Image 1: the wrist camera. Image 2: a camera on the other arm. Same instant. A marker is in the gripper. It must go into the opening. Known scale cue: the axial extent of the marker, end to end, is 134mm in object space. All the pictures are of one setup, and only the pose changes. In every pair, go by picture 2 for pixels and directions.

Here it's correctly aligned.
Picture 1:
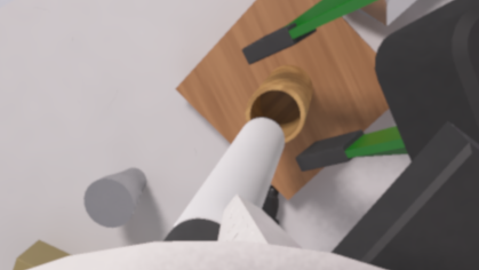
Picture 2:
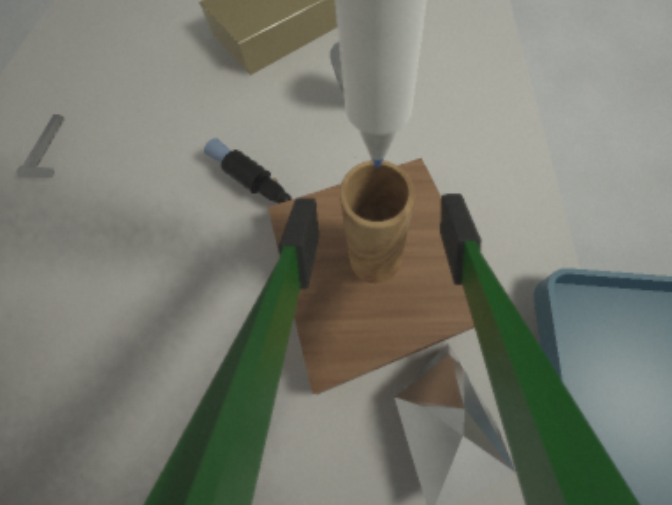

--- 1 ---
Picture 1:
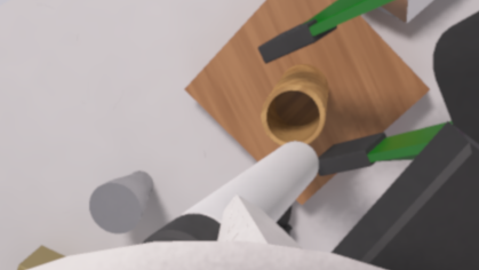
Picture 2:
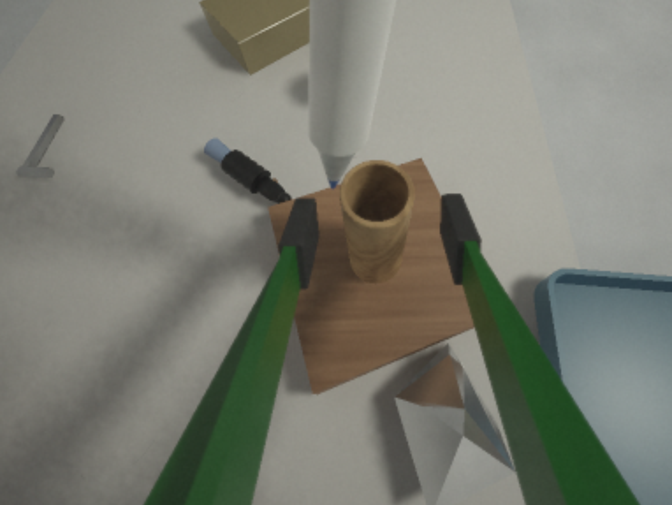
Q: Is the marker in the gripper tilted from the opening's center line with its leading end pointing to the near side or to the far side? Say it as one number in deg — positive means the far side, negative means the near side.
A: -4
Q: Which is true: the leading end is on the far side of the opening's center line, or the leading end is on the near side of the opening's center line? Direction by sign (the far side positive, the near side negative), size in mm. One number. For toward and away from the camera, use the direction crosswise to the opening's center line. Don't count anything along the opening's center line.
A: 0.0
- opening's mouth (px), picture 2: (377, 191)
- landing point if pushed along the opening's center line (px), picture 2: (334, 195)
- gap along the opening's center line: 6.3 mm

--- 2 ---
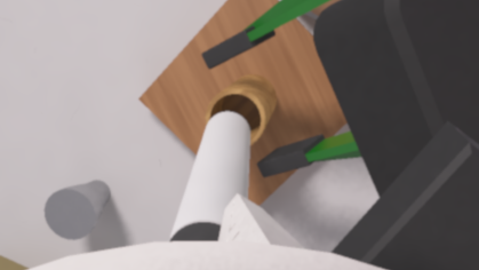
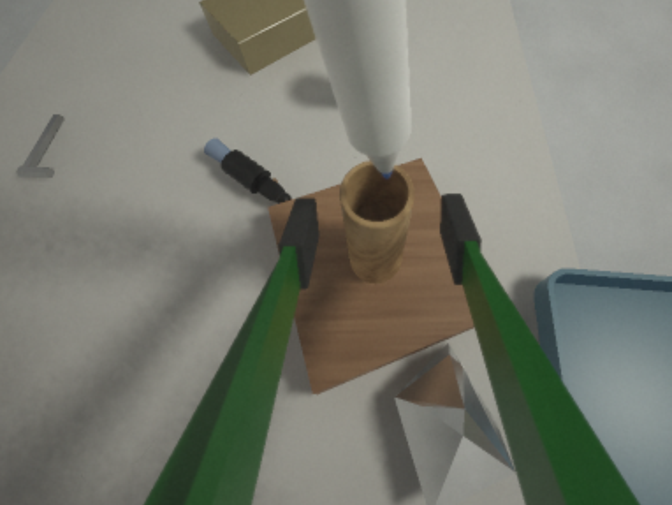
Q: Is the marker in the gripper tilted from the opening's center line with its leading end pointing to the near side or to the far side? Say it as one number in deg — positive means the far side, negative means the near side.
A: 3
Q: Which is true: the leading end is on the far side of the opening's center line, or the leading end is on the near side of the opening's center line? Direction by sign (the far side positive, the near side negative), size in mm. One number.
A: -1.3
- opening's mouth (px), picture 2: (377, 191)
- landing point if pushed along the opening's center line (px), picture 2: (386, 195)
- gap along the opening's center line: 13.1 mm

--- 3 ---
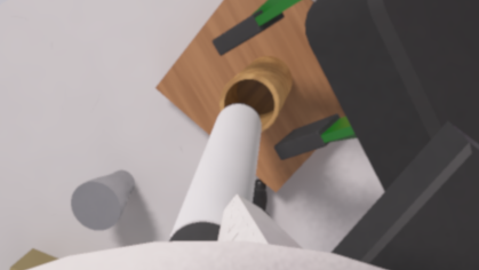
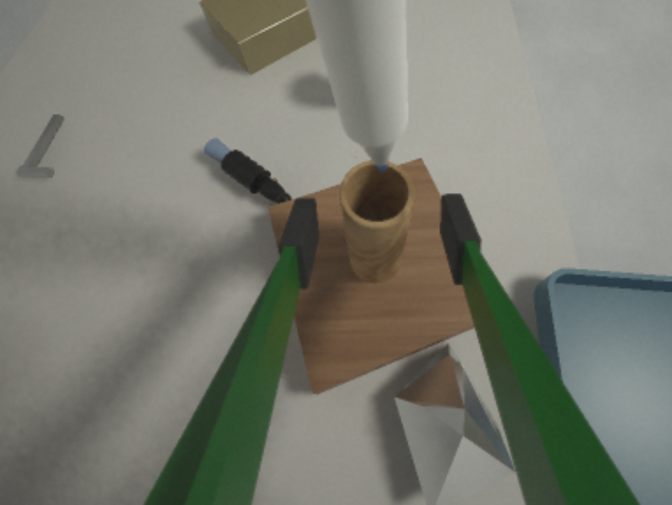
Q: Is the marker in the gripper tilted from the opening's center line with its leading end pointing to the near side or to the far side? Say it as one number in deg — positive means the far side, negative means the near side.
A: 3
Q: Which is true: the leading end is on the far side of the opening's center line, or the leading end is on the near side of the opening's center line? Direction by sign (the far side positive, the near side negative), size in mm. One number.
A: -0.8
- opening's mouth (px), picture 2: (377, 191)
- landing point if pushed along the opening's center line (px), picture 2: (381, 194)
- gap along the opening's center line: 16.3 mm

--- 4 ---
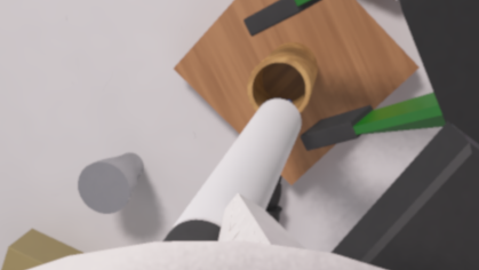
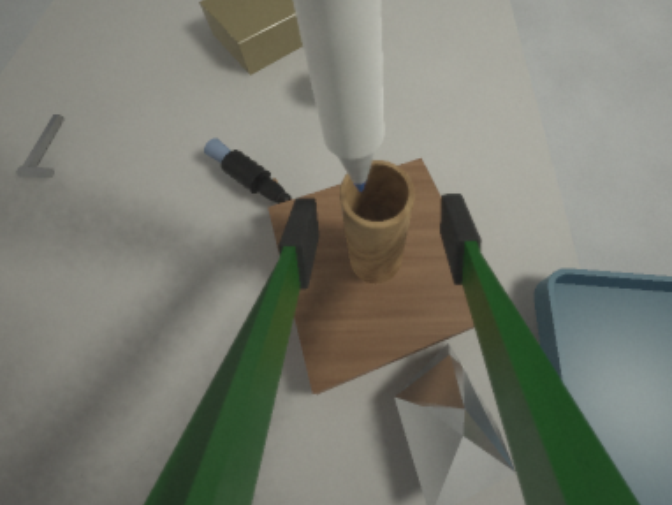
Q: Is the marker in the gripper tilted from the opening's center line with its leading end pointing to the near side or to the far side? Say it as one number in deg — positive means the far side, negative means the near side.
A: -5
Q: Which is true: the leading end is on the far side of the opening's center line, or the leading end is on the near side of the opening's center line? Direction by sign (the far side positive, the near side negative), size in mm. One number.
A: -2.6
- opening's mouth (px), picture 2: (377, 191)
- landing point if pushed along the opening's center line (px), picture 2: (361, 199)
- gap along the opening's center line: 7.1 mm
